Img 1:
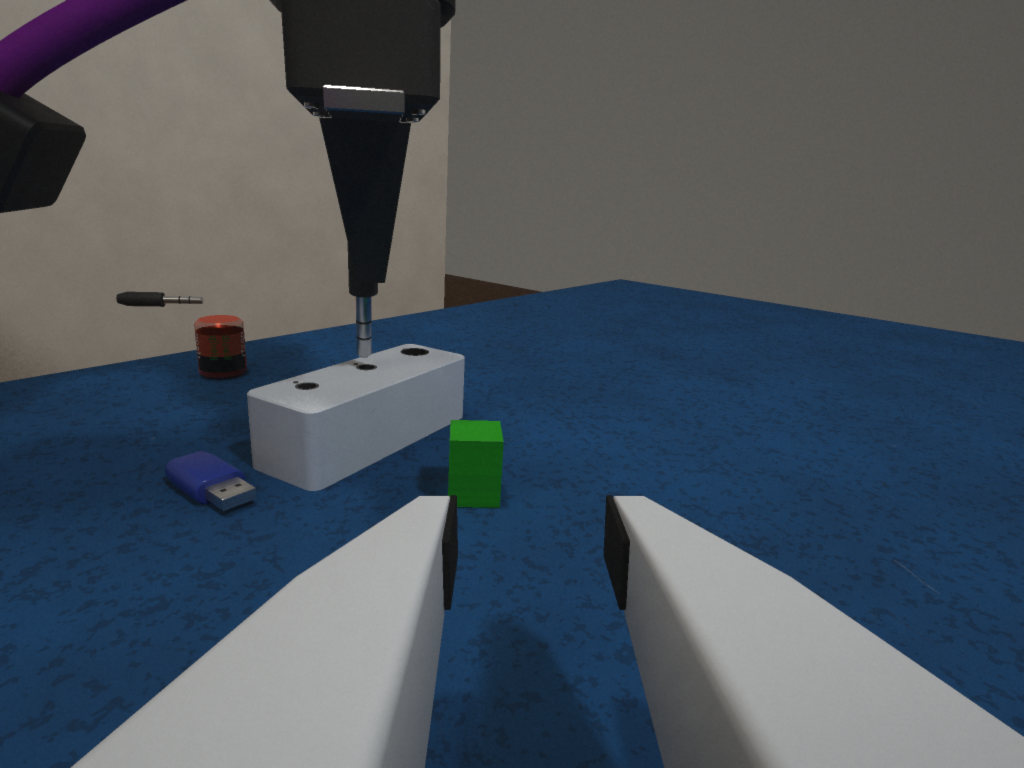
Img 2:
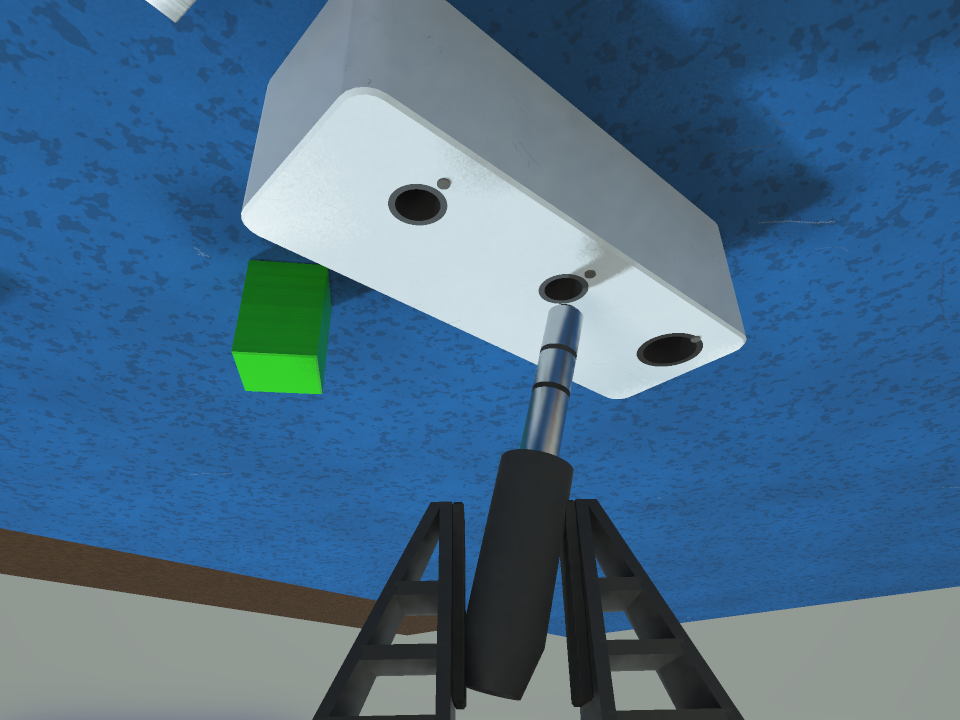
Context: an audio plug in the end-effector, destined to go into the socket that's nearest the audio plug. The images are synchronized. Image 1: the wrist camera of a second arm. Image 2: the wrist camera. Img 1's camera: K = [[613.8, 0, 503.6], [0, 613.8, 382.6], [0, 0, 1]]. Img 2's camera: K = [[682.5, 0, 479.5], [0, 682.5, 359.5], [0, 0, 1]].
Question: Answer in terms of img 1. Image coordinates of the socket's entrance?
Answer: [366, 367]
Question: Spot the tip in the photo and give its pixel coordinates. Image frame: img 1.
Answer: [364, 355]
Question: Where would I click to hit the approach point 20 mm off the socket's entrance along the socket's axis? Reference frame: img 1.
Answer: [365, 322]
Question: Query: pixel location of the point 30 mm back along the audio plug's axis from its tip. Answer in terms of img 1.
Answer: [363, 291]
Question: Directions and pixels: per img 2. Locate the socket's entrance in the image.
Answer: [563, 289]
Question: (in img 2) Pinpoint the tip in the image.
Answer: [566, 311]
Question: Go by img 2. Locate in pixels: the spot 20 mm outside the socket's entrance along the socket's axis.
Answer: [572, 384]
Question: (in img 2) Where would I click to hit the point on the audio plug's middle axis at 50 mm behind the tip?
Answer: [512, 592]
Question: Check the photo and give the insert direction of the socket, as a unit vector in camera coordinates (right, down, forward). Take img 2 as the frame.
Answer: [-0.02, -0.86, 0.50]
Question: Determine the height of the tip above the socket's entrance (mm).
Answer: 5.5 mm
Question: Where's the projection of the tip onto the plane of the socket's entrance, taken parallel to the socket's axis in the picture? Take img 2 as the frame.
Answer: [564, 286]
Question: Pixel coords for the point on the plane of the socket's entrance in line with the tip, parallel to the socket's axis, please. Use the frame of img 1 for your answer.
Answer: [364, 367]
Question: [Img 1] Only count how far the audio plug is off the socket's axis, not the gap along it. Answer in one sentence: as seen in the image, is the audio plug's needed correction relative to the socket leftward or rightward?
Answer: Its needed correction is rightward.
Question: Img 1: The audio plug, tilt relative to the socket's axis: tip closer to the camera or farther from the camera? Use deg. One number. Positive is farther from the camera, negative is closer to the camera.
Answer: 14
